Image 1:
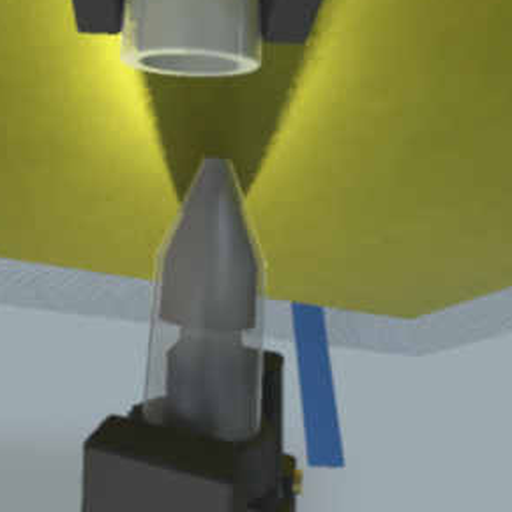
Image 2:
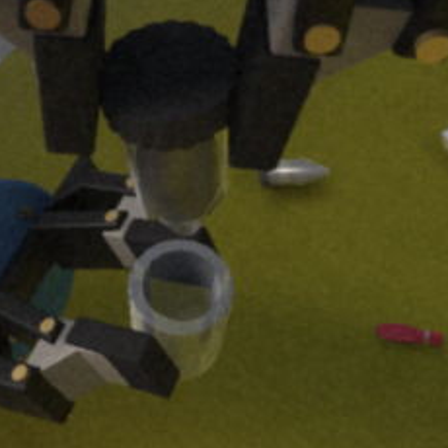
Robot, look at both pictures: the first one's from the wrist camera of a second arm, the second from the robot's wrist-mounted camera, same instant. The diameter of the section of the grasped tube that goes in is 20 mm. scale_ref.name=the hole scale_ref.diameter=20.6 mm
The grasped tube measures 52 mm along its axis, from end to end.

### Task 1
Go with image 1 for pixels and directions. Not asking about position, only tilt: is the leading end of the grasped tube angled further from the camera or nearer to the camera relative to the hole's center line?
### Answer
further

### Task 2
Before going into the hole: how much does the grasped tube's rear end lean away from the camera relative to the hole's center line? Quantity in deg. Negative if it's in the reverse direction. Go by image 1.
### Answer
-6

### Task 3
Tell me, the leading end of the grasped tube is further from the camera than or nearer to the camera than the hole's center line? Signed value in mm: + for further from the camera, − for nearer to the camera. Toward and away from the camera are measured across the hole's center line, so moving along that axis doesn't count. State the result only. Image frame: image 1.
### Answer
-2

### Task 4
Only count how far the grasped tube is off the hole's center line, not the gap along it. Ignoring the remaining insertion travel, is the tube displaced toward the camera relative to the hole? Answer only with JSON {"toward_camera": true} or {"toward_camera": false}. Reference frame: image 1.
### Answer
{"toward_camera": true}
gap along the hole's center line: 19 mm
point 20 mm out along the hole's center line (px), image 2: (184, 246)
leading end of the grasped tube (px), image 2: (186, 227)
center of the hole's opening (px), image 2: (181, 284)

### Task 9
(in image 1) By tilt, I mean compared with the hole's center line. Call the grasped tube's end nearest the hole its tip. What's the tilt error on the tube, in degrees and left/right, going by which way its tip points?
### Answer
2° right

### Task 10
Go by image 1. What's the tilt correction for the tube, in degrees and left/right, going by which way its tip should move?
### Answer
2° left
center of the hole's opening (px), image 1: (189, 64)
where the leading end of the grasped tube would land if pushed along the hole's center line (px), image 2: (183, 263)
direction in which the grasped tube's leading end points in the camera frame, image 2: [0.13, 0.54, 0.83]
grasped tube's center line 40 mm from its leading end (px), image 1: (202, 390)
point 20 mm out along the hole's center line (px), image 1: (185, 165)

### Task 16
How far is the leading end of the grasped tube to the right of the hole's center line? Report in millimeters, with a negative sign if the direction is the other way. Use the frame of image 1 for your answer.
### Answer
+6

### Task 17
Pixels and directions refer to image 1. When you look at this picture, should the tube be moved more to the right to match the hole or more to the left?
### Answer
left
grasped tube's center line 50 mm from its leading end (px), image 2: (167, 75)
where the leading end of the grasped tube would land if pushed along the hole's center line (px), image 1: (220, 64)
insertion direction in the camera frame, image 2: [0.03, 0.54, 0.84]
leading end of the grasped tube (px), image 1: (217, 159)
